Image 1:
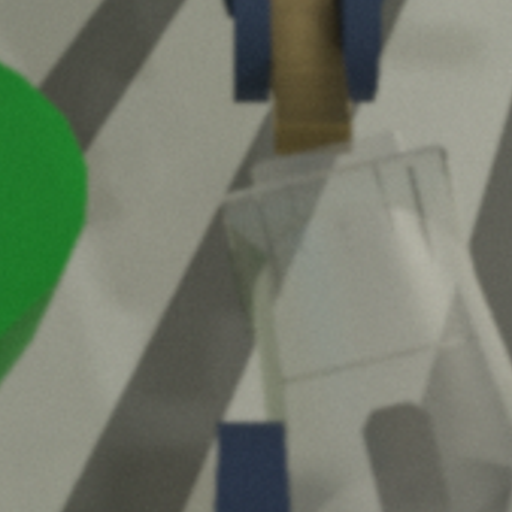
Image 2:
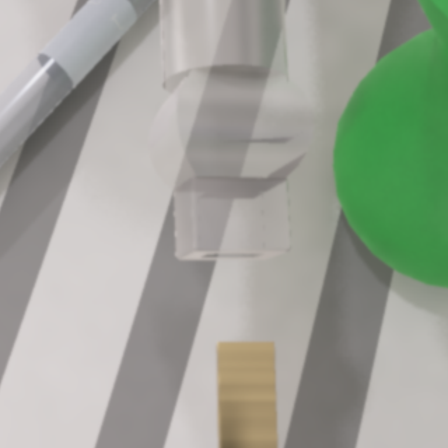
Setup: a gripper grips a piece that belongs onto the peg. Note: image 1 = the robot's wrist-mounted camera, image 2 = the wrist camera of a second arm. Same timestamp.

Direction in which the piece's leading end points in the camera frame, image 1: [-0.01, -0.28, 0.96]
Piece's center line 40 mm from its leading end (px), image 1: (398, 433)

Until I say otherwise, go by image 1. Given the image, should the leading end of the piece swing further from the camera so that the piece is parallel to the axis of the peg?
No

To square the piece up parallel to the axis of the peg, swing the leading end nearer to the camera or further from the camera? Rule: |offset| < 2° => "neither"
Nearer
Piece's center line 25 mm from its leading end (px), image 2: (224, 49)

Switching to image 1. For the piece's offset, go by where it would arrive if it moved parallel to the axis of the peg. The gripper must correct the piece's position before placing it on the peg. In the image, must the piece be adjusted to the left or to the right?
To the left

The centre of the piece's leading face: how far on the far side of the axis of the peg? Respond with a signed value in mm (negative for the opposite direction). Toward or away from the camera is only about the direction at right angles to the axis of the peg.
-0.6
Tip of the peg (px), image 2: (244, 344)
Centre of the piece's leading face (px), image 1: (335, 193)
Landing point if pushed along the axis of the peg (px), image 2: (234, 343)
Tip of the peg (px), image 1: (313, 139)
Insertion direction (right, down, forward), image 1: [0.02, -0.42, 0.91]
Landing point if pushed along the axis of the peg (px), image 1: (329, 132)

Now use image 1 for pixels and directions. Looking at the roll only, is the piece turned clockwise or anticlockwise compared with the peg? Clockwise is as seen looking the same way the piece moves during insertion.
Anticlockwise

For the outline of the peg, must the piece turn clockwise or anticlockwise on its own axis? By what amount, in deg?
Clockwise, 13.5°
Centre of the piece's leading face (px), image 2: (232, 255)

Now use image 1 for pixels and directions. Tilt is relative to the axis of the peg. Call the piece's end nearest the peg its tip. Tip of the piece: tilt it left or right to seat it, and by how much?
Right by 2.8°

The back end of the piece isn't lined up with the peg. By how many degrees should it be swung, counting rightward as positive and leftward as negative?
-2.8°
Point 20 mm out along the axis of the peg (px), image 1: (325, 264)

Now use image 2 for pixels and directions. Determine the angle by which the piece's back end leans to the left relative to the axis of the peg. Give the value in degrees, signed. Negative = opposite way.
1.0
